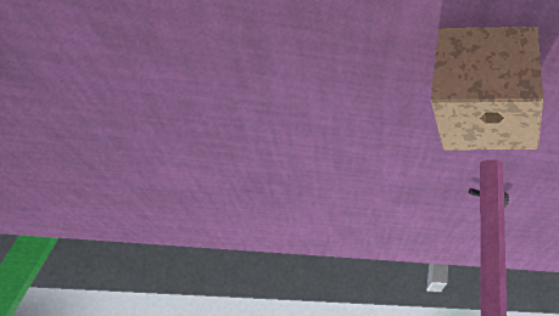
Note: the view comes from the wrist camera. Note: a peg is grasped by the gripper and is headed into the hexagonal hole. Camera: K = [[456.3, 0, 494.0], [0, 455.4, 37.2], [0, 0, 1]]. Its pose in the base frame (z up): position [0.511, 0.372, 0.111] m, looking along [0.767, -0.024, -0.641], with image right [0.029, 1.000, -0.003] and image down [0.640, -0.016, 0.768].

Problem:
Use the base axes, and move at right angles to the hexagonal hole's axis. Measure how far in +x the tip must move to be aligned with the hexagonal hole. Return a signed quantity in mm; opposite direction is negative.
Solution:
-0.1
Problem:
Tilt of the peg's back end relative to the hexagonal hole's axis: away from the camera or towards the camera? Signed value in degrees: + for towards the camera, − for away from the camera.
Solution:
-13
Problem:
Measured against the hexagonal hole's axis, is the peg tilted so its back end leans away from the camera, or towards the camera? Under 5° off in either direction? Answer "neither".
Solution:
Away
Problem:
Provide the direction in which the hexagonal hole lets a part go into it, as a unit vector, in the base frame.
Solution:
[0.00, 0.00, -1.00]
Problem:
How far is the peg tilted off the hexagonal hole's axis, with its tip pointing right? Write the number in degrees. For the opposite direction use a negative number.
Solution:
-1
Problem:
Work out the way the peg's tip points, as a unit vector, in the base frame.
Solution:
[-0.23, -0.01, -0.97]
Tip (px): (491, 162)
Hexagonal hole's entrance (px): (491, 118)
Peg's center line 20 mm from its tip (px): (492, 229)
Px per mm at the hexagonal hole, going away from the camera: 1.5
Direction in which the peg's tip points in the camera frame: [-0.02, -0.90, 0.44]
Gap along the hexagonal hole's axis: 16.0 mm
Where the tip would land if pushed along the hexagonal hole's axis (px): (491, 118)
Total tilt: 14°
